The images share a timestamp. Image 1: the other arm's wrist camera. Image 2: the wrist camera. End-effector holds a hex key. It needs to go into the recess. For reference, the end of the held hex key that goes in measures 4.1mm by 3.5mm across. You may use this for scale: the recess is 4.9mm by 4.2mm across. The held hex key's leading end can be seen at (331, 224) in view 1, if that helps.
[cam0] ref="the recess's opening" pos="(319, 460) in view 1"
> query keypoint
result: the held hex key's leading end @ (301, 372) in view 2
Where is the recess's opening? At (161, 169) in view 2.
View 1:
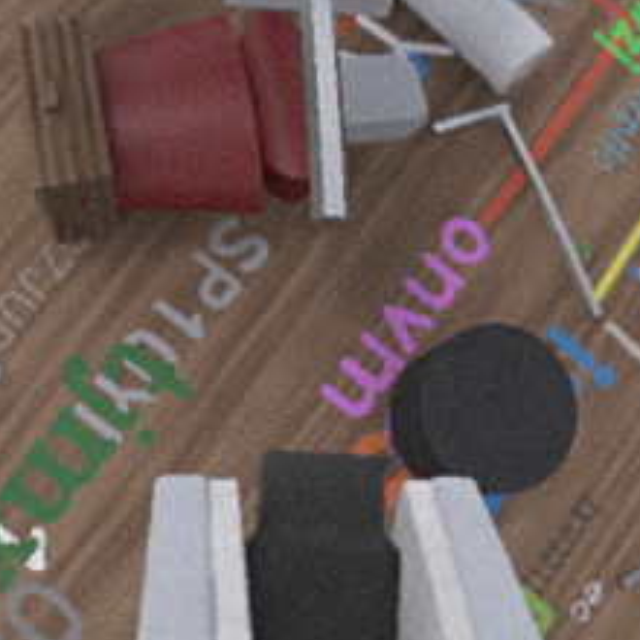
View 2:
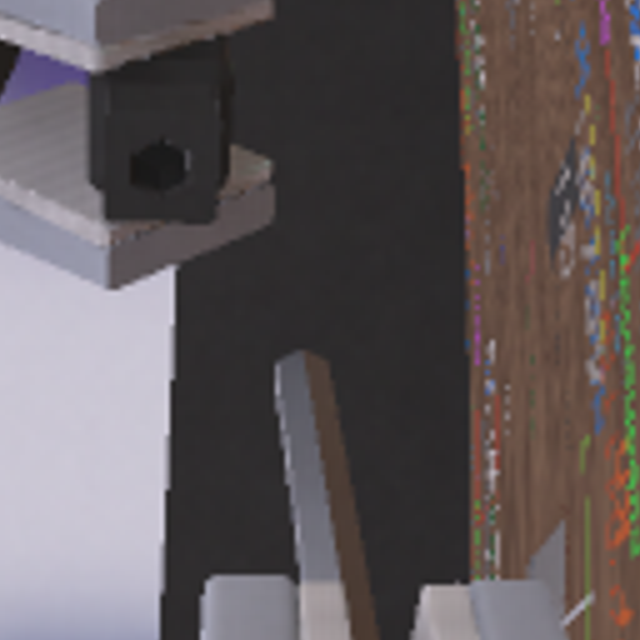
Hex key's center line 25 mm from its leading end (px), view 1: (319, 27)
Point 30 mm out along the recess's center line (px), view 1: (323, 149)
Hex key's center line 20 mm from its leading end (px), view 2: (330, 557)
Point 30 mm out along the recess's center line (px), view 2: (172, 379)
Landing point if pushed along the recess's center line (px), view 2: (270, 193)
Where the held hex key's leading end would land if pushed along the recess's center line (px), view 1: (327, 475)

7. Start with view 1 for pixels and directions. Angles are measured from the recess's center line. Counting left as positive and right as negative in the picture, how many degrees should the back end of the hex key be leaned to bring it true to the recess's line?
-2°

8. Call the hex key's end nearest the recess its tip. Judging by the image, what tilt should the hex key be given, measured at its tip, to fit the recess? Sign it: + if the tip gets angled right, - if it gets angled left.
-2°

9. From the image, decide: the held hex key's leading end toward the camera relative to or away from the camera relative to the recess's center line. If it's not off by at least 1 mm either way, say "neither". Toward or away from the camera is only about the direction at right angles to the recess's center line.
Away

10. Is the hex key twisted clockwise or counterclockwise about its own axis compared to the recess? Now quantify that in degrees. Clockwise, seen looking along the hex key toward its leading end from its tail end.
Counterclockwise, 3°

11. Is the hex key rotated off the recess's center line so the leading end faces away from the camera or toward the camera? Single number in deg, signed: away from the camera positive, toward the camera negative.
+1

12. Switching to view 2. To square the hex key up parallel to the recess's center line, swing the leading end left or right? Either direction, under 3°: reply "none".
none

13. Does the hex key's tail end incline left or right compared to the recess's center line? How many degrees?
0°
